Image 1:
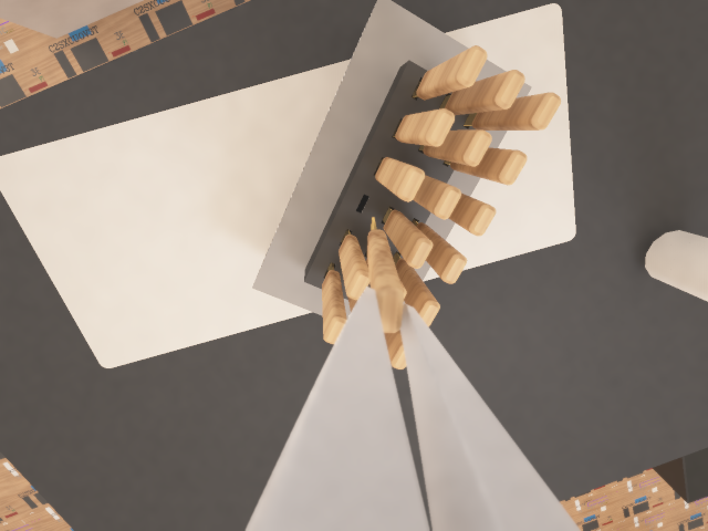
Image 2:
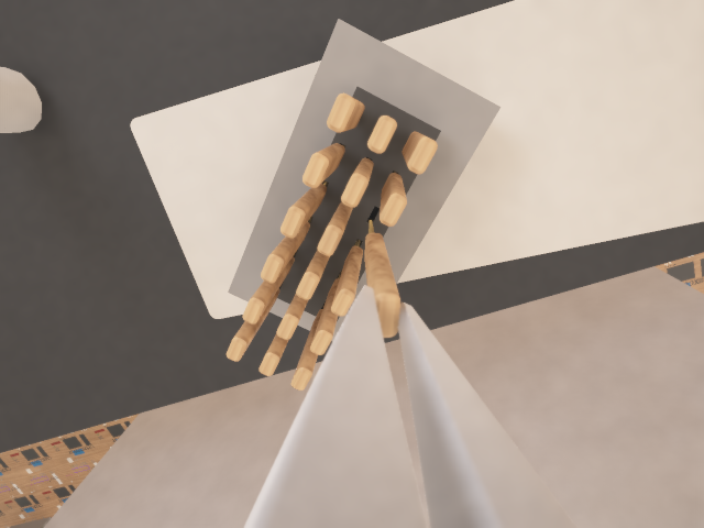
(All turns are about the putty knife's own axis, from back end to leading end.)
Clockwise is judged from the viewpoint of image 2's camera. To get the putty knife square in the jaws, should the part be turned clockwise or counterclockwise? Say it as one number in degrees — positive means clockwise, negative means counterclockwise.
24

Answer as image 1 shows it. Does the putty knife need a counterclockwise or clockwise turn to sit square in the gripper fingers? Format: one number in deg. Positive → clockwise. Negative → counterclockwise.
24

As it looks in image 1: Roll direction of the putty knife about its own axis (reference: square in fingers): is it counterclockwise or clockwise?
counterclockwise

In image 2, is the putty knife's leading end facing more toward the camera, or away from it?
away
